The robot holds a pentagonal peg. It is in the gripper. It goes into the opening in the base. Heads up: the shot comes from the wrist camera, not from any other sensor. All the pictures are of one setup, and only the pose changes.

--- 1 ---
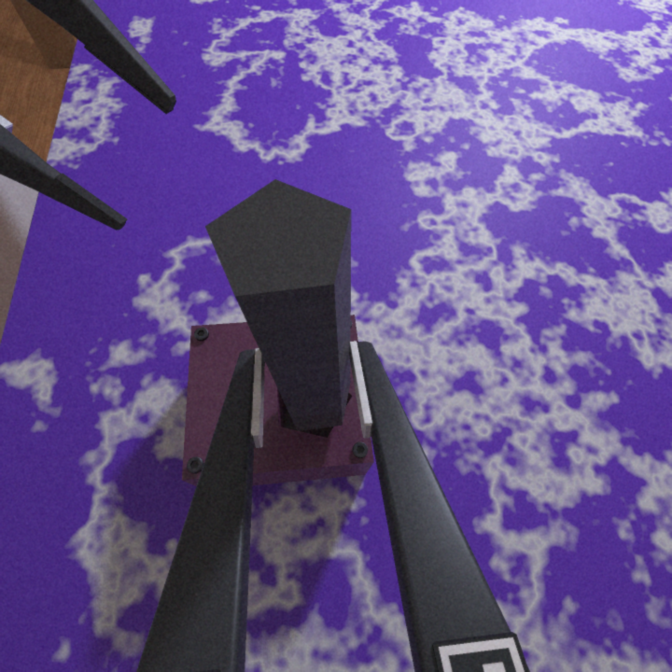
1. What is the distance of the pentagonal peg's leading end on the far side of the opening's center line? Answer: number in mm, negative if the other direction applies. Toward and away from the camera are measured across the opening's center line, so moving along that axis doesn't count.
-1.9
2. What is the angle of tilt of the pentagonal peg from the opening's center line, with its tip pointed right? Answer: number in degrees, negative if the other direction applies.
4
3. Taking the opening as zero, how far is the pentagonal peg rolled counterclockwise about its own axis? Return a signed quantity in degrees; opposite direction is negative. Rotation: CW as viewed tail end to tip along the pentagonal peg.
20

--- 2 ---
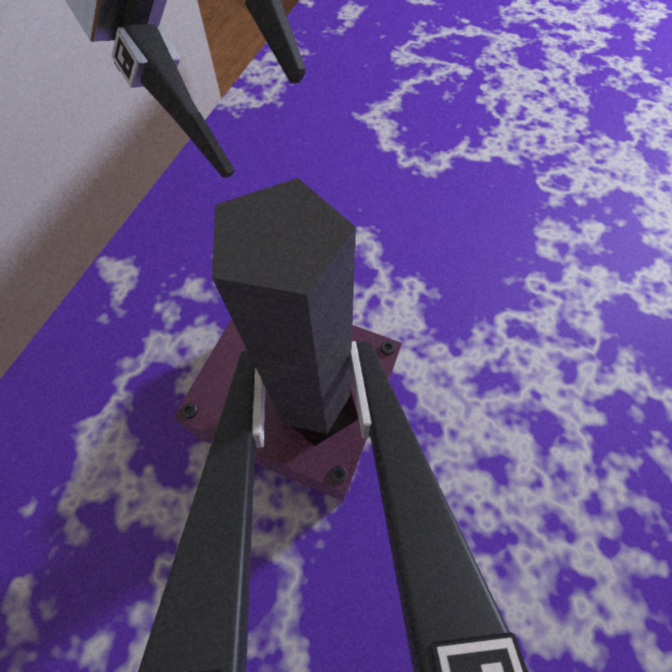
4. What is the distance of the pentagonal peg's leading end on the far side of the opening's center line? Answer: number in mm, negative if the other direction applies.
1.4
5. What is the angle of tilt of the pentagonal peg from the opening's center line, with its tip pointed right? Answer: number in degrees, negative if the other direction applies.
2
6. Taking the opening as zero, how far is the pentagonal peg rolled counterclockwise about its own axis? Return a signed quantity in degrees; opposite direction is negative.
28

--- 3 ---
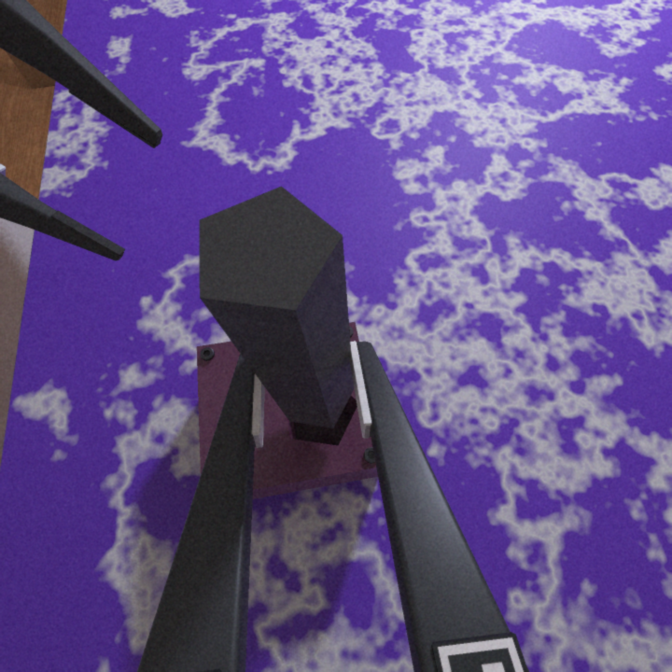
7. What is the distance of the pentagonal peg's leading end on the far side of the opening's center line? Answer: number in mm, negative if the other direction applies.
2.9
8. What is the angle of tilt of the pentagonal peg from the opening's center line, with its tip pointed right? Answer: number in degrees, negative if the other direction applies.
3
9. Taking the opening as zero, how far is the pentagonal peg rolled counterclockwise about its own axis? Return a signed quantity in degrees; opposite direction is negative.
-2

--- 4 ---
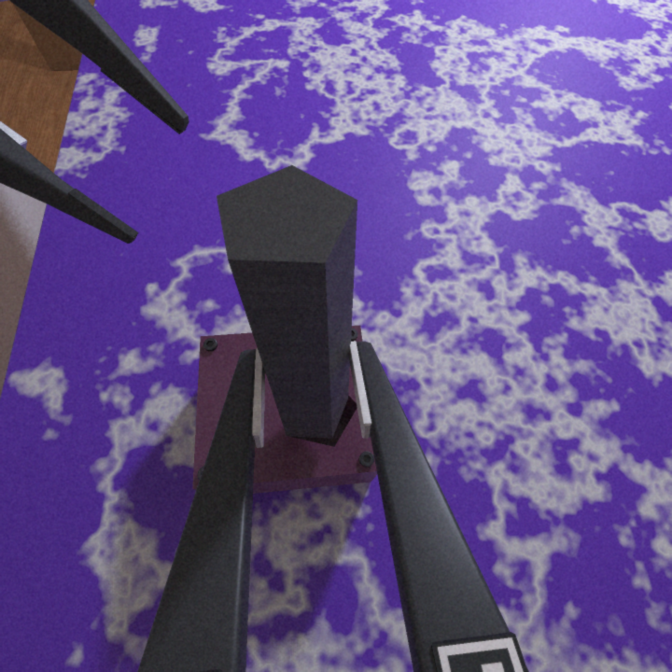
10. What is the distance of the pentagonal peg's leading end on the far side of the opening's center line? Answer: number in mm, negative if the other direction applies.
-2.8
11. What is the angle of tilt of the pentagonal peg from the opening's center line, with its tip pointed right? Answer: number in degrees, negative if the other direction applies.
2
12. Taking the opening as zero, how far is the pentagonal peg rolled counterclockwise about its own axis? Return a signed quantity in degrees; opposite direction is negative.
10

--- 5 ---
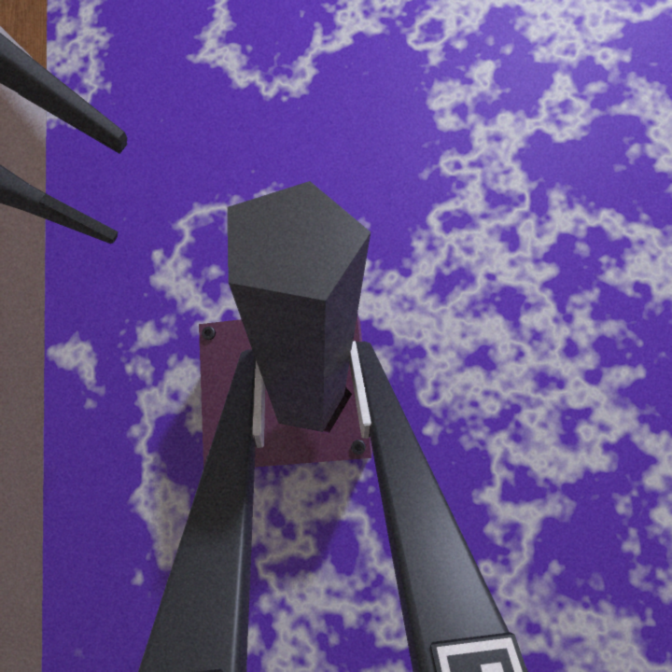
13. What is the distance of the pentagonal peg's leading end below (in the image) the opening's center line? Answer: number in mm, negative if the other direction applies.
0.5
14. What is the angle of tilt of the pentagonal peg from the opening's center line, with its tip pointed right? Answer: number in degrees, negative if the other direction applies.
-8
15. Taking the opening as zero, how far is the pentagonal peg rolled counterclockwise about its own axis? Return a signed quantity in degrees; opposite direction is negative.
3

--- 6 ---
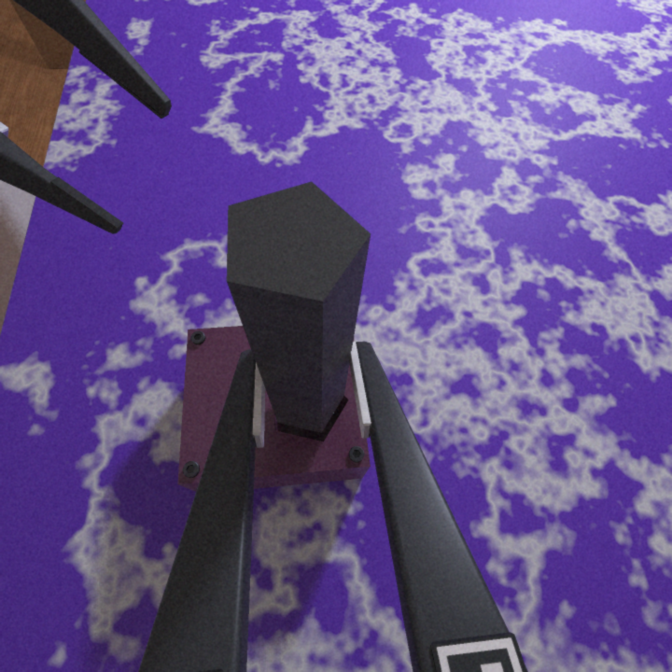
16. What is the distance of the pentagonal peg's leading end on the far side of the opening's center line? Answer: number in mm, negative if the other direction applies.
0.0
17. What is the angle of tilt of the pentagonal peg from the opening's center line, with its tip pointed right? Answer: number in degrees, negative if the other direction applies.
0
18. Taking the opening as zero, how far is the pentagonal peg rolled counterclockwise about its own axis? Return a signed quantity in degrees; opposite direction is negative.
0
